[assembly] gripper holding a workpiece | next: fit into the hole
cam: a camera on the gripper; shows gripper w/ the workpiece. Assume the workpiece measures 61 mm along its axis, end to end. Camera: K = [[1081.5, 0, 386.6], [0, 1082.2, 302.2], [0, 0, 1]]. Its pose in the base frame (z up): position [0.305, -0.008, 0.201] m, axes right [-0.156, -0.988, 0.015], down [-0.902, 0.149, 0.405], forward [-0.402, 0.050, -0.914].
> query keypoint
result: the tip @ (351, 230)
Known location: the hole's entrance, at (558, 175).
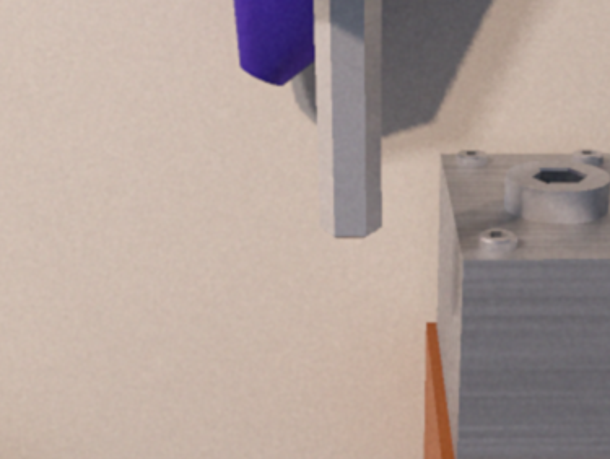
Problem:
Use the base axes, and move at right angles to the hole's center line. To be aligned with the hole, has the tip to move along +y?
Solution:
no
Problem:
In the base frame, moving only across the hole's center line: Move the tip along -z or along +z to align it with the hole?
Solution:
-z
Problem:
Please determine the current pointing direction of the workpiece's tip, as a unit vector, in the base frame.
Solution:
[-0.99, 0.16, 0.00]
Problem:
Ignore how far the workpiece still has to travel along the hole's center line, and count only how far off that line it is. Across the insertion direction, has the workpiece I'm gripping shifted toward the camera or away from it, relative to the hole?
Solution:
It has shifted toward the camera.
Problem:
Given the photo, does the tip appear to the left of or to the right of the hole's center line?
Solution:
left
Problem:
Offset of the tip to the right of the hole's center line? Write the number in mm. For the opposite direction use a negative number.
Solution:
-30.6
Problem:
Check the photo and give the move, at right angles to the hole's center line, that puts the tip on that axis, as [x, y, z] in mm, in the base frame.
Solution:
[-5.2, -32.6, -25.8]
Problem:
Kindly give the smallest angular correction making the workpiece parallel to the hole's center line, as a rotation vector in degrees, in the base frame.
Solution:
[0, 0, 0]
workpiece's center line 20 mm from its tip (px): (348, 87)
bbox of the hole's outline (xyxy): [531, 168, 584, 182]
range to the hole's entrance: 17.8 cm
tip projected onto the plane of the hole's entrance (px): (351, 231)
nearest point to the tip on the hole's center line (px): (558, 174)
